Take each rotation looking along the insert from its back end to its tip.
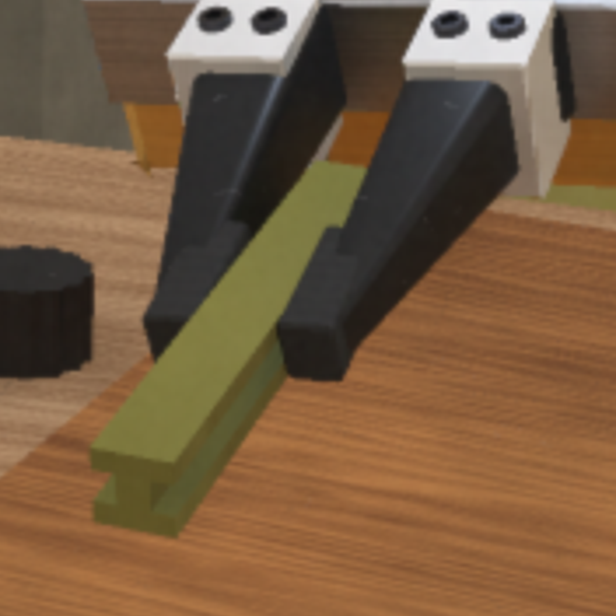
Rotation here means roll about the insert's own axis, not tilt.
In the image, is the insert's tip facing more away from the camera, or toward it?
Toward

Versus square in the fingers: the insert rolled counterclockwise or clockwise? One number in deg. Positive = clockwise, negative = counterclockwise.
-6
